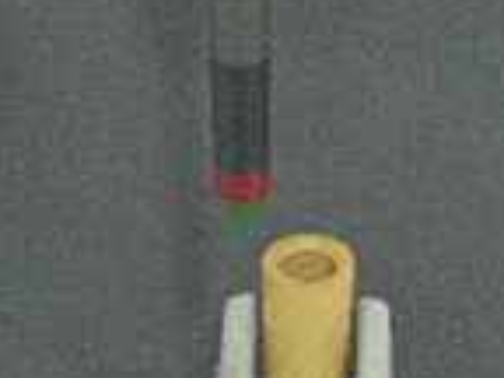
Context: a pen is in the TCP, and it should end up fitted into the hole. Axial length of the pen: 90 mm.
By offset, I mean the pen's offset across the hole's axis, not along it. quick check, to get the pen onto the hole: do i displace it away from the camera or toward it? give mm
away from the camera, 2.8 mm
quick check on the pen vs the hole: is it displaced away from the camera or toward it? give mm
toward the camera, 2.8 mm
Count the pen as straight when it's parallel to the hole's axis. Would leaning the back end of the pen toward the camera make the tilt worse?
No
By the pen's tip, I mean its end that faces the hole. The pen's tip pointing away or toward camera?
toward
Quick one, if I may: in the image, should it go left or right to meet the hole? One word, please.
right
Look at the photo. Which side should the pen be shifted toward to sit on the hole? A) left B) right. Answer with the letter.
B
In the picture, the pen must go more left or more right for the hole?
More right
